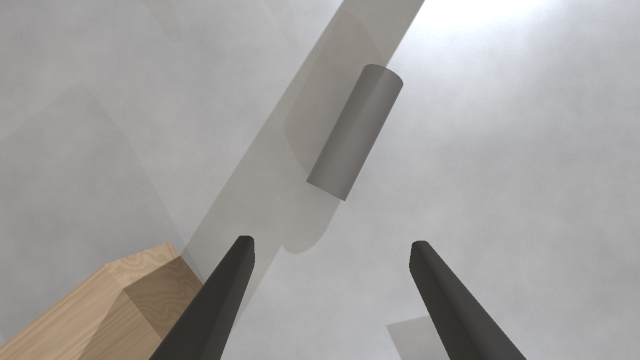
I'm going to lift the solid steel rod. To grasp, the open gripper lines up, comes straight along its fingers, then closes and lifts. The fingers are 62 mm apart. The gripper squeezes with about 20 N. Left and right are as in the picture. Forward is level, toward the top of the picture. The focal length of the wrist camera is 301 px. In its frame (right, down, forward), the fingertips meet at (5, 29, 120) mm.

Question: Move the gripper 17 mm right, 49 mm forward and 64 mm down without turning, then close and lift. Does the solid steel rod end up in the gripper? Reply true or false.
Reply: true

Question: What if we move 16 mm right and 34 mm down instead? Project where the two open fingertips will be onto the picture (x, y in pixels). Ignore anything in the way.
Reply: (299, 236) and (420, 240)

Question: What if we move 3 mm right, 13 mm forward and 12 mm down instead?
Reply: (267, 214) and (408, 218)

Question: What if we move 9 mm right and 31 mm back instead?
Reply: (276, 329) and (433, 334)

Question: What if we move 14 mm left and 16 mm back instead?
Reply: (219, 291) and (375, 296)

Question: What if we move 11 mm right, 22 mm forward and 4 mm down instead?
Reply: (284, 195) and (434, 200)

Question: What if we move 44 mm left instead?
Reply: (144, 250) and (300, 255)

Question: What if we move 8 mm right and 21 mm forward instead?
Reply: (273, 198) and (428, 203)
